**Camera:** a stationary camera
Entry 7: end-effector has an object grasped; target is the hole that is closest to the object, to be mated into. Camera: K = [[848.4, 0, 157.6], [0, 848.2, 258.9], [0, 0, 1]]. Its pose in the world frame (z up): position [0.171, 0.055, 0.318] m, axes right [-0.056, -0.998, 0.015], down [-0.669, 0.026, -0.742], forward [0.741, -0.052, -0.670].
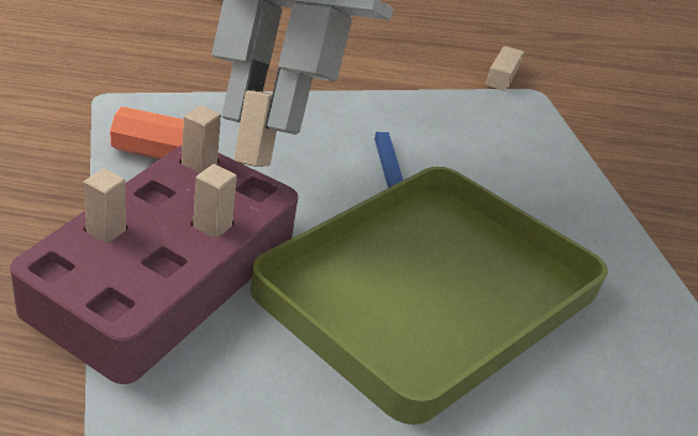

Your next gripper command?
Swing the object's rear end 3.9 degrees left and 27.3 degrees towards the camera, pivoting on its leading end. Shift the object 4 mm right and 3 mm towards the camera. Then guide it straight in.
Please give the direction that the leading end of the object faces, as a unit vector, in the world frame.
[-0.43, 0.16, -0.89]
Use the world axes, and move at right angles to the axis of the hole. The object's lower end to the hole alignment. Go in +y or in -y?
-y
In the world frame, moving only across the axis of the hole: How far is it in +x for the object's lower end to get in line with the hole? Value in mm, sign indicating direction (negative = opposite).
-3
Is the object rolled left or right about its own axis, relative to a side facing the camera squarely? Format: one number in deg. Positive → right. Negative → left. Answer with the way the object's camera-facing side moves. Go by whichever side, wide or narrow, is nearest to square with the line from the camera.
-30.2
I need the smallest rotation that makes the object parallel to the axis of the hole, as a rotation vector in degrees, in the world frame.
[-10, -26, 0]
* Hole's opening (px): (256,188)
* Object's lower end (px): (251,163)
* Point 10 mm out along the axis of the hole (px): (258,172)
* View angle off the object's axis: 82.1 degrees
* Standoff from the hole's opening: 13 mm
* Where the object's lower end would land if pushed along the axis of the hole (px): (249,184)
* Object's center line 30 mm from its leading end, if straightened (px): (257,113)
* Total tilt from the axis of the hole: 27.6 degrees
